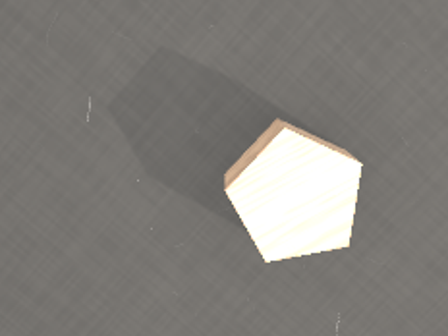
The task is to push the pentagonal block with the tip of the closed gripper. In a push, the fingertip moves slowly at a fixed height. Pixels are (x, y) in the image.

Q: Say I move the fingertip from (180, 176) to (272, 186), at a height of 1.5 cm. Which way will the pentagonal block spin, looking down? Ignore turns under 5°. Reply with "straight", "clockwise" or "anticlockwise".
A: straight

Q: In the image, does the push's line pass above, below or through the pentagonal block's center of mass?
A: Through it

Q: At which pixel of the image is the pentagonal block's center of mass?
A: (292, 189)

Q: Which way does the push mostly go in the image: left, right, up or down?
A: right
